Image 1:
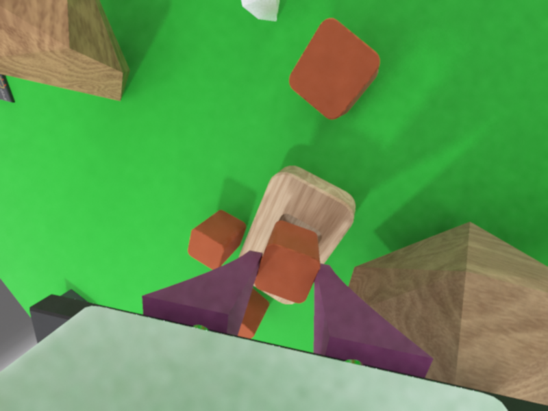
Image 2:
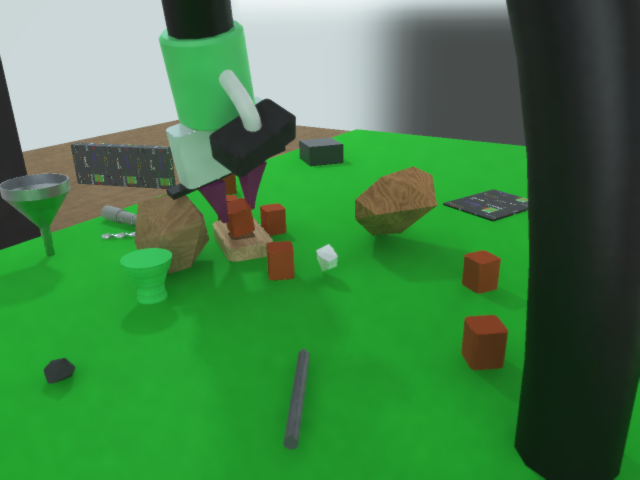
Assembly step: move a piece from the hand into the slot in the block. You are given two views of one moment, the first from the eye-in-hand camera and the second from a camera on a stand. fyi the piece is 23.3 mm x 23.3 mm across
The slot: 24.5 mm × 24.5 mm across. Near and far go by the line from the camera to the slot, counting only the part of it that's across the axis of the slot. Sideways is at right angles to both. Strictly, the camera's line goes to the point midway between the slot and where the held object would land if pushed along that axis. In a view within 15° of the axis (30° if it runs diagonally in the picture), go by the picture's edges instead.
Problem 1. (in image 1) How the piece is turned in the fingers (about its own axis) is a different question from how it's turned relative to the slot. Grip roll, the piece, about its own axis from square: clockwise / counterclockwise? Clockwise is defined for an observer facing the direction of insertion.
Clockwise
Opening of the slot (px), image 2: (241, 234)
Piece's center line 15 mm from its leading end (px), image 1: (288, 259)
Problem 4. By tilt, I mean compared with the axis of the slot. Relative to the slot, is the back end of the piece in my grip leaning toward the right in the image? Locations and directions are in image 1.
Yes
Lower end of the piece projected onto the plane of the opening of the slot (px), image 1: (294, 238)
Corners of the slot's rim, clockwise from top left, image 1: (283, 210), (324, 234), (304, 264), (267, 242)
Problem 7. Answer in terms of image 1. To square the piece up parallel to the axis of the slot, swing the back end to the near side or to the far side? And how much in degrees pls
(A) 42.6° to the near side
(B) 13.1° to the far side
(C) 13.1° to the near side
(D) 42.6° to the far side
B
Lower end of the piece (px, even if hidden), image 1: (290, 244)
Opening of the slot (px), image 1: (294, 238)
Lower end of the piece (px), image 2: (241, 228)
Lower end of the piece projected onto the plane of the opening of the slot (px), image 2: (241, 234)
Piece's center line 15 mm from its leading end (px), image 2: (238, 216)
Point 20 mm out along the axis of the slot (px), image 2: (240, 215)
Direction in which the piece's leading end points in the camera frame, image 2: [0.07, 0.79, 0.61]
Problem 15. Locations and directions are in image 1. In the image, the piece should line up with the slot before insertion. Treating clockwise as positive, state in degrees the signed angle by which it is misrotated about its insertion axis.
-6.7°
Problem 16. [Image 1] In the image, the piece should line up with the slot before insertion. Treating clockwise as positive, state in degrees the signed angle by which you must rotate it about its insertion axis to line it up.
+6.7°
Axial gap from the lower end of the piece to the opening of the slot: 6.4 mm
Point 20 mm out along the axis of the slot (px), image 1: (282, 260)
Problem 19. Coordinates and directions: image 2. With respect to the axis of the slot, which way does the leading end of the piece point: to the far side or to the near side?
Far side
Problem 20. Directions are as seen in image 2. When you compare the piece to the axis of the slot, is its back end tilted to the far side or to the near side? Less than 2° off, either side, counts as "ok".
Near side
